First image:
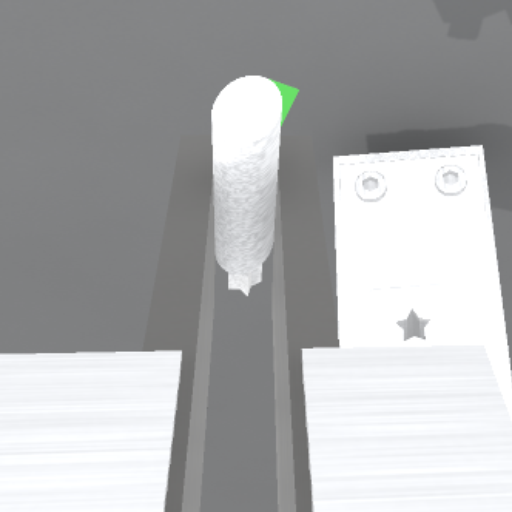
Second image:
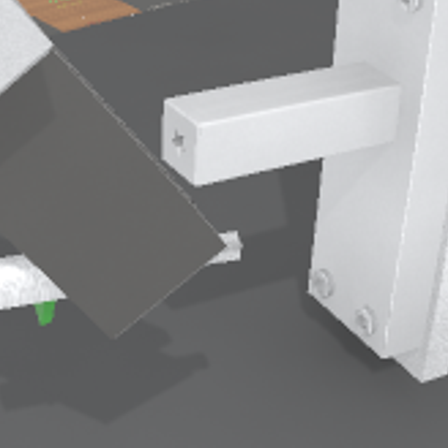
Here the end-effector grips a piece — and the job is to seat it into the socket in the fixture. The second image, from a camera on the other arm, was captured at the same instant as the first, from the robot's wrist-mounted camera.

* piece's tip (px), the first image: (243, 280)
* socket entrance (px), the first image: (413, 326)
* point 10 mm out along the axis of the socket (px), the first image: (410, 292)
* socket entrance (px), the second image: (178, 142)
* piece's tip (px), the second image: (237, 245)
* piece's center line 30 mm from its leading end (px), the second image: (43, 276)
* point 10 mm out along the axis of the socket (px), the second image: (122, 155)
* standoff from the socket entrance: 1.8 mm
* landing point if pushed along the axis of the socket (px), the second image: (247, 242)
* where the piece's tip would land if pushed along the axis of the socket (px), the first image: (245, 287)
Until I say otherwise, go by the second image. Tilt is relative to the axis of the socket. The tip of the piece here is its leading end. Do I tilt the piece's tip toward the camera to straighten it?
No.
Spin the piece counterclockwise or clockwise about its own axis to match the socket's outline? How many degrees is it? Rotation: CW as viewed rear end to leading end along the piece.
counterclockwise, 23°
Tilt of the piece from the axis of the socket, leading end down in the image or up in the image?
down
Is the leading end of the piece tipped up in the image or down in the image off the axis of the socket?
down
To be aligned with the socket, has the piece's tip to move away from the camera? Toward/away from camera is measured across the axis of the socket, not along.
yes
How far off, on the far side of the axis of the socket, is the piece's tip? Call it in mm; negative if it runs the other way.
-13.6
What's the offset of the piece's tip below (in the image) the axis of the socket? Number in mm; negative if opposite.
17.4
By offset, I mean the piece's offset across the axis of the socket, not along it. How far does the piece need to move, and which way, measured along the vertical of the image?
17.4 mm toward the top
